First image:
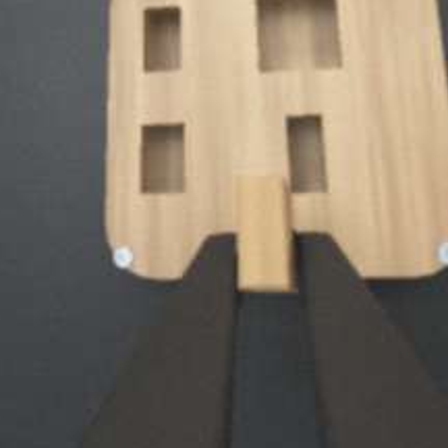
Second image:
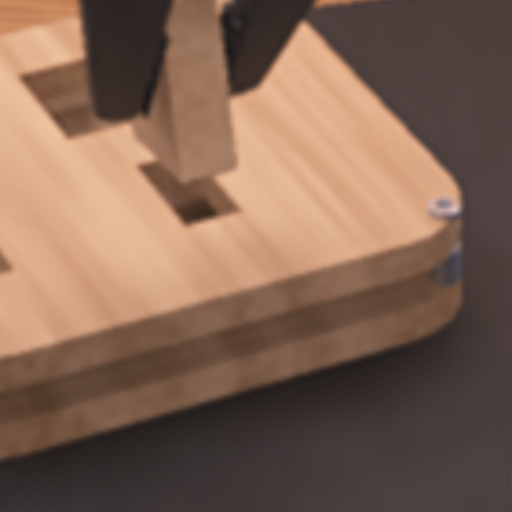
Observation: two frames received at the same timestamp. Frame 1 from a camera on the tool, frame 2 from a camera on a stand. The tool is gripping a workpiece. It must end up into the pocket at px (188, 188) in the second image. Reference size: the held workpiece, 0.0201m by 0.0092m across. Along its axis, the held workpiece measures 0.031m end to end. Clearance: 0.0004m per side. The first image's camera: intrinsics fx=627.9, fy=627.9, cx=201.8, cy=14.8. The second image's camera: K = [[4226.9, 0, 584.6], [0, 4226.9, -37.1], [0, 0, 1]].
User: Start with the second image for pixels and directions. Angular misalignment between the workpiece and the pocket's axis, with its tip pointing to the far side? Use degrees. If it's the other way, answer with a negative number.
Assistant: -7

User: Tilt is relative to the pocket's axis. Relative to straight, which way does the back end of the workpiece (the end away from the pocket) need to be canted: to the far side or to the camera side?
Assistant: Camera side

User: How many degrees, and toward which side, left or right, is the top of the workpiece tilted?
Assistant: 4 degrees, left

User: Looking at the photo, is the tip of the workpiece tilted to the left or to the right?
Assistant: To the right.

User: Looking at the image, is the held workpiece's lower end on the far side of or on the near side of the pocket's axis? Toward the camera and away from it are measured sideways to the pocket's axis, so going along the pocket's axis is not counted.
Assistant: near side

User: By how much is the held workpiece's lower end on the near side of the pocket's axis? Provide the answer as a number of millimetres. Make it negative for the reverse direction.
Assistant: 23.3
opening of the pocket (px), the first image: x=306, y=153
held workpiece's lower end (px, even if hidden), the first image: x=275, y=243
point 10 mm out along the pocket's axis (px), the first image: x=306, y=150
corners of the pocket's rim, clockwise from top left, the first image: x=285, y=115, x=321, y=113, x=328, y=192, x=290, y=193
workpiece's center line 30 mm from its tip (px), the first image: x=262, y=230
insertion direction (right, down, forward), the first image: [0.16, 0.28, 0.95]
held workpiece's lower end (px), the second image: x=186, y=156
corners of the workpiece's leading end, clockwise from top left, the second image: x=139, y=141, x=186, y=128, x=233, y=170, x=185, y=184
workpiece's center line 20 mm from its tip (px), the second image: x=169, y=37
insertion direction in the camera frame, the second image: [0.00, 0.87, 0.49]
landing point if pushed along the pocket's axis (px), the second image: x=191, y=267
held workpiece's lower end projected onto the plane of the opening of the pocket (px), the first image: x=278, y=239

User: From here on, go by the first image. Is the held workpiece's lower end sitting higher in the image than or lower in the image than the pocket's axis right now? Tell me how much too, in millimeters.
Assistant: lower, 21.9 mm

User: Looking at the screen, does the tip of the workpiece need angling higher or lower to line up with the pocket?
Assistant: Higher

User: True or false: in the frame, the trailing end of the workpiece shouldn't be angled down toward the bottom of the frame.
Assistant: False
